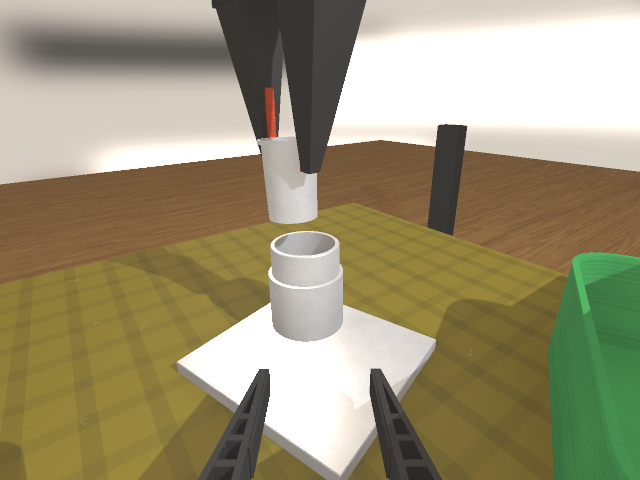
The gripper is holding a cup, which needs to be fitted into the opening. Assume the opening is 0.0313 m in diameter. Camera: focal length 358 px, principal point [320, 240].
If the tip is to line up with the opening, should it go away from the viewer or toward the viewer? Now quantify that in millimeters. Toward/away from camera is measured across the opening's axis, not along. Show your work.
Tip at [293, 216], opening at [304, 243]
Gap along the axis ≈ 16.1 mm
Pushed straight in, it lands at [294, 247]
Its miss has a component of 4.0 px toward the viewer
Scale that way ≈ 0.77 px/mm
Offset = 4.0 / 0.77 = 5.2 mm
=> away, 5.2 mm

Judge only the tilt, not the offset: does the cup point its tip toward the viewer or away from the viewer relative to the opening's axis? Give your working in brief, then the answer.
If it were straight, the cup would be seen about 72° from end-on
It's seen about 75° from end-on
Its top leans 75 - 72 = 3° away from the viewer, so its tip points toward the viewer
=> toward

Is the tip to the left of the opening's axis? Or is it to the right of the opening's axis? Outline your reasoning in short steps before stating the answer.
Tip at [293, 216], opening at [304, 243]
Gap along the axis ≈ 16.1 mm
Pushed straight in, it lands at [294, 247]
Its miss has a component of 10.1 px to the left
Scale that way ≈ 1.97 px/mm
Offset = 10.1 / 1.97 = 5.1 mm
=> left

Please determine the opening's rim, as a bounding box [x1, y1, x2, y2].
[274, 232, 335, 255]

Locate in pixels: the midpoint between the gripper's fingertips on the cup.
[288, 165]

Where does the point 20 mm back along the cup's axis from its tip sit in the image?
[290, 175]

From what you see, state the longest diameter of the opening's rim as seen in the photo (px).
61 px

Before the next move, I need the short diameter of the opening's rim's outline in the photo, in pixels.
23 px

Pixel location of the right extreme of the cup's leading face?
[317, 215]

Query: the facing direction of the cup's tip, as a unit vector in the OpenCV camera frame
[0.04, 0.94, 0.33]

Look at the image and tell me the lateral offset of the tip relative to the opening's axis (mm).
7.3 mm
